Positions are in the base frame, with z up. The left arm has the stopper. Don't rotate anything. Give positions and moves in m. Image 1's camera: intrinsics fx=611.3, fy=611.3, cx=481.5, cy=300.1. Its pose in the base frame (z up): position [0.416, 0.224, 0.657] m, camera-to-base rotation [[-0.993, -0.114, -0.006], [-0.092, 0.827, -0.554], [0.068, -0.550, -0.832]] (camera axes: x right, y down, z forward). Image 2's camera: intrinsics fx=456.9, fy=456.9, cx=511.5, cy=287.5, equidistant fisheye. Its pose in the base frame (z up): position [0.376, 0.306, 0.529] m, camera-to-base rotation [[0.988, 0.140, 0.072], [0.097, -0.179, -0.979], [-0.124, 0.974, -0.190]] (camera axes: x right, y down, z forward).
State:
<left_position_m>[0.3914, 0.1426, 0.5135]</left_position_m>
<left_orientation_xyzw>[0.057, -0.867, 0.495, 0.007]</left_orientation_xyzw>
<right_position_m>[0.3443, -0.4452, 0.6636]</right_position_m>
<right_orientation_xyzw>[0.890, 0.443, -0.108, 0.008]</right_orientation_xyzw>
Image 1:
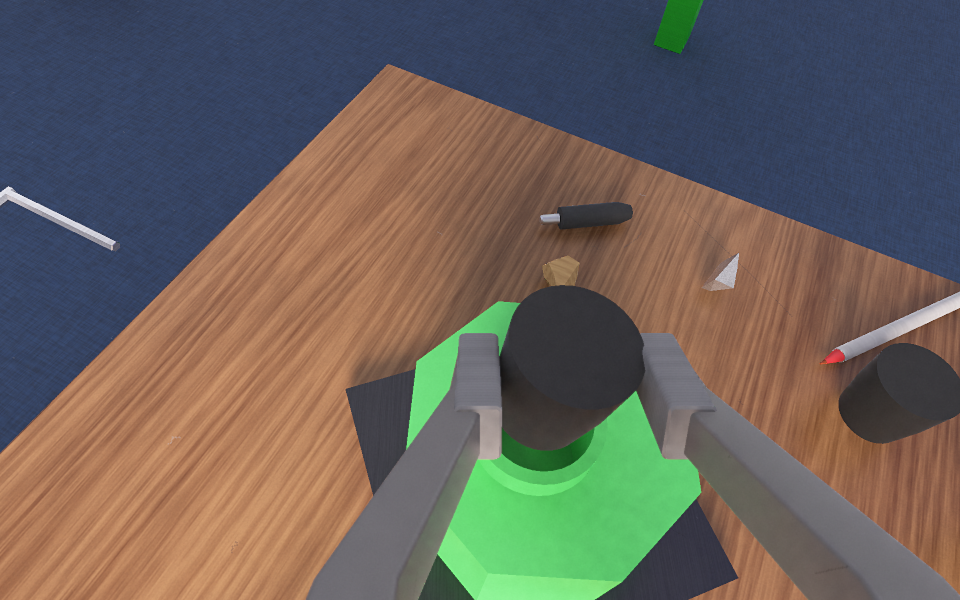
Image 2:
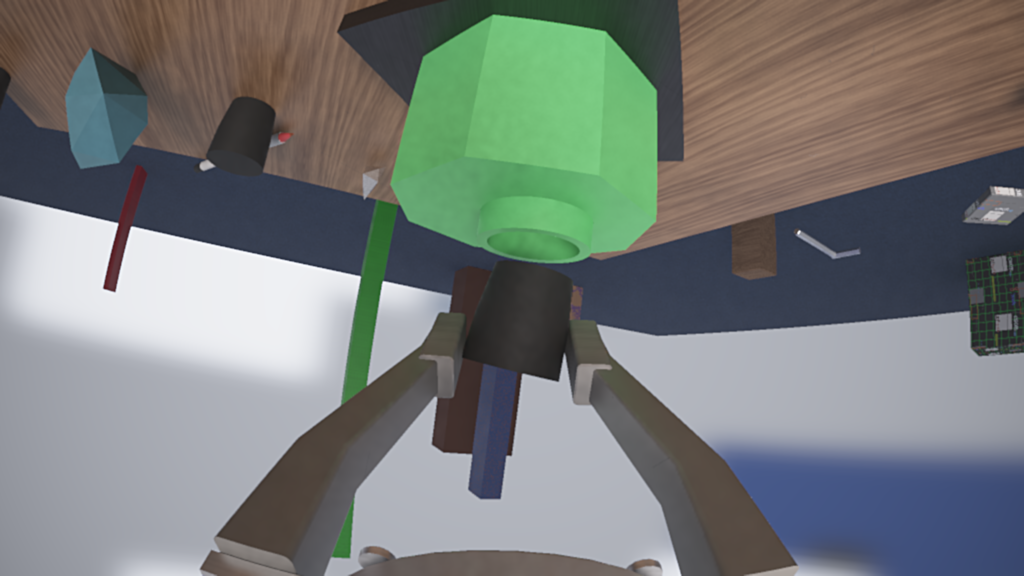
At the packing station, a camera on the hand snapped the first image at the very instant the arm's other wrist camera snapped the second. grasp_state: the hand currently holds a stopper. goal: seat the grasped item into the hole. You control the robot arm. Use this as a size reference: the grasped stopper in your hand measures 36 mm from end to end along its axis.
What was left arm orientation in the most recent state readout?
[0.057, -0.867, 0.495, 0.007]

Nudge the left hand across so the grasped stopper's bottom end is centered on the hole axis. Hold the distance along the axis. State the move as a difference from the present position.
[-0.0014, -0.0001, 0.0000]

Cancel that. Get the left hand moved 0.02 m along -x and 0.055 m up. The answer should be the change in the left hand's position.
[-0.0200, 0.0000, 0.0550]
